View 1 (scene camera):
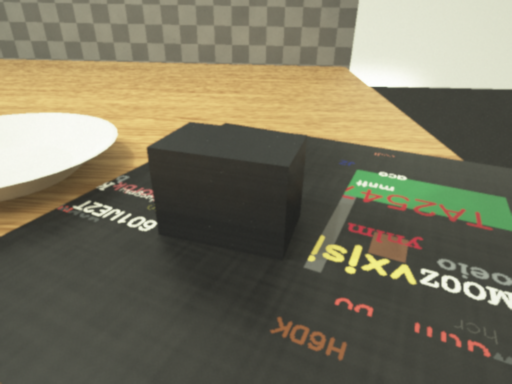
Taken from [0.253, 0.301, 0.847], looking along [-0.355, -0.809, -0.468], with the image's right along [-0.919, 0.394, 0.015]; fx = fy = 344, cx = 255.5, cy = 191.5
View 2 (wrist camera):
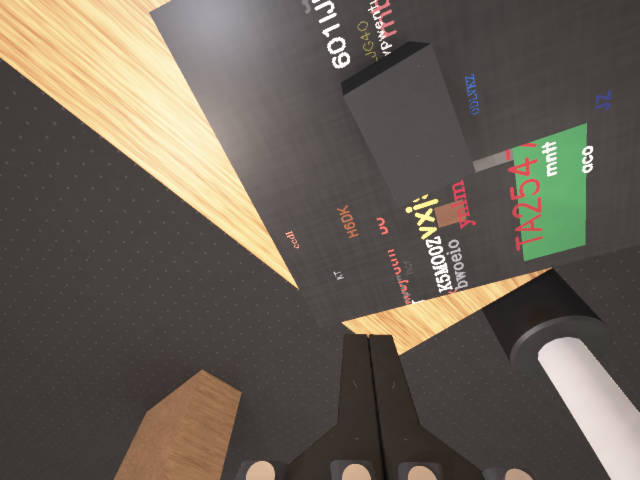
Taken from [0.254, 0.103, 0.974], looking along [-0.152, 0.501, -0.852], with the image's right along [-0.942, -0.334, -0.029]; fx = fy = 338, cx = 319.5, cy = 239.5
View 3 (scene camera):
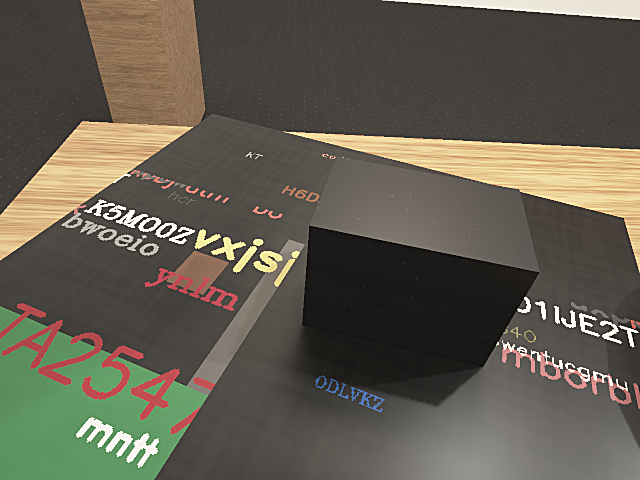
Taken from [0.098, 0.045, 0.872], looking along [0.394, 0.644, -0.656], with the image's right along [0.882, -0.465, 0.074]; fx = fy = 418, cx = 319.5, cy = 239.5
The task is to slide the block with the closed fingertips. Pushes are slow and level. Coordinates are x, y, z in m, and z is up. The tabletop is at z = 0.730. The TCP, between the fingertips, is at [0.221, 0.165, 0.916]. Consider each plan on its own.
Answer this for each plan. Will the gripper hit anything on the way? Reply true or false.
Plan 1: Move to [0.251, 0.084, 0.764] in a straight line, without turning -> false
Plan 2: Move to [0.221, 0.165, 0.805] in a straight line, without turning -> false
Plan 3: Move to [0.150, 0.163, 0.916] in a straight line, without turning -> false
